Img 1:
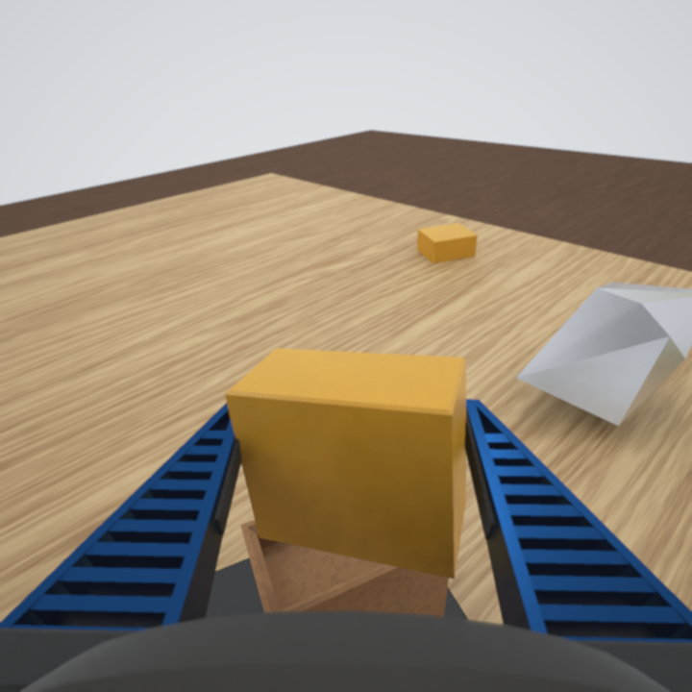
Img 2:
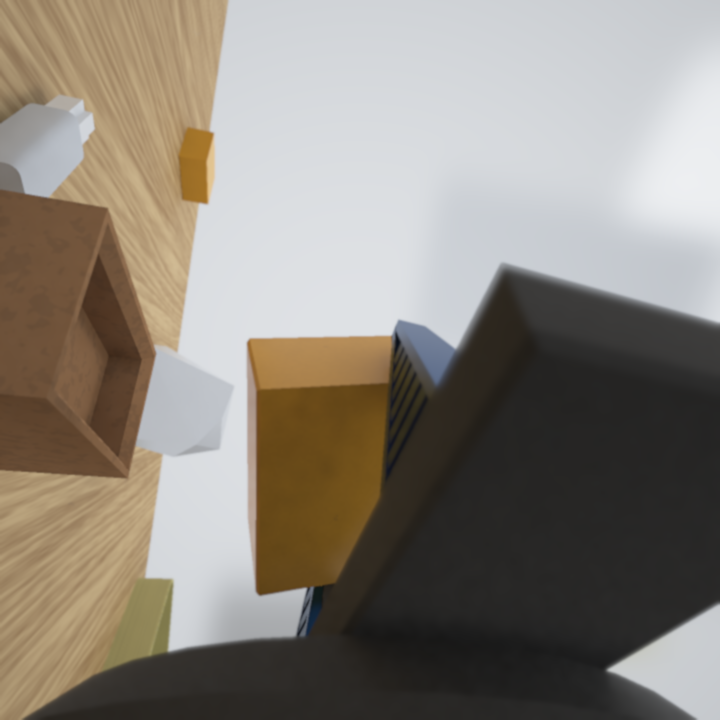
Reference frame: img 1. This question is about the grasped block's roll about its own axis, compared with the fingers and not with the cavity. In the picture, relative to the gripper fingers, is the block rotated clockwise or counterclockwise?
It's rotated clockwise.
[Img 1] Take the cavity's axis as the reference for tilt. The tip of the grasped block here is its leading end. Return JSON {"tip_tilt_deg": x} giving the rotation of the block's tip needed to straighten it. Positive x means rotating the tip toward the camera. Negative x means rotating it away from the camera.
{"tip_tilt_deg": -9.9}
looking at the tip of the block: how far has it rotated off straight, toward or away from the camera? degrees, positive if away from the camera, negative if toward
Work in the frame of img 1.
-9.9°
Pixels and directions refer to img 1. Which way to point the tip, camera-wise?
Away from the camera.
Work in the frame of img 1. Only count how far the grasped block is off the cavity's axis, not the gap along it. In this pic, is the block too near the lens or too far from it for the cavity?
Too near
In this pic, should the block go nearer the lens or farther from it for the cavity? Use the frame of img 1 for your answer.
Farther
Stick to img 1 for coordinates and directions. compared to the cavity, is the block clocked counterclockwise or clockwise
clockwise
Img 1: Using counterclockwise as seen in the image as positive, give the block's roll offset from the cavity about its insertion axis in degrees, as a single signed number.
-42.0
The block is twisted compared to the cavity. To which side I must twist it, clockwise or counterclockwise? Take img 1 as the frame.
Counterclockwise
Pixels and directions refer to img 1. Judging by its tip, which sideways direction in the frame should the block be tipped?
Left
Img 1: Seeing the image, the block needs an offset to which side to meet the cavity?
The left
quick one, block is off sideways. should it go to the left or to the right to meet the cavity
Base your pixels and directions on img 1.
to the left
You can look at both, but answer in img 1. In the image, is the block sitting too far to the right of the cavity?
Yes
